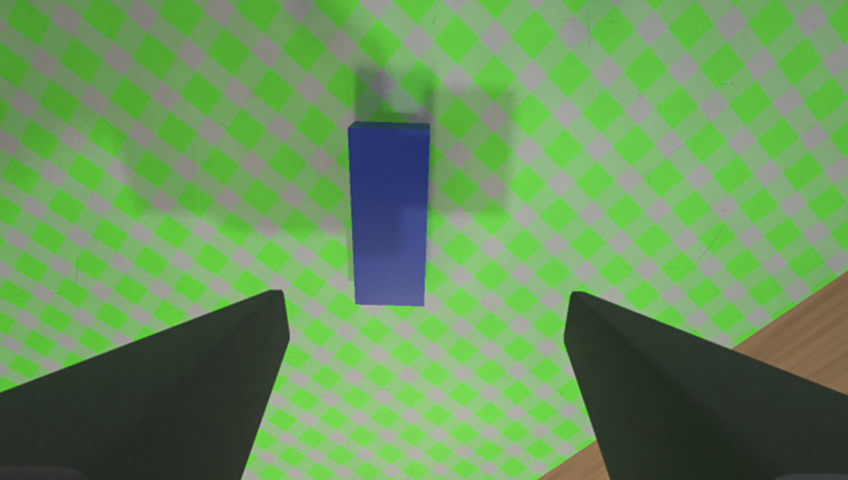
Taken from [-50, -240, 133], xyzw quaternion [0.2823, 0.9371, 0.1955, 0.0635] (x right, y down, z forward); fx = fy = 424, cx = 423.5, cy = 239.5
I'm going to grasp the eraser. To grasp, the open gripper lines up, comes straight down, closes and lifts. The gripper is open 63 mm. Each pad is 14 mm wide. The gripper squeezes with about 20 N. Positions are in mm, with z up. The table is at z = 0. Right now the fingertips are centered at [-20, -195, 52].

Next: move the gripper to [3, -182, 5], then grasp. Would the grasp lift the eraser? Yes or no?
Yes

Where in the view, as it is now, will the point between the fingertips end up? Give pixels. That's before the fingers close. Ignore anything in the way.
[393, 292]
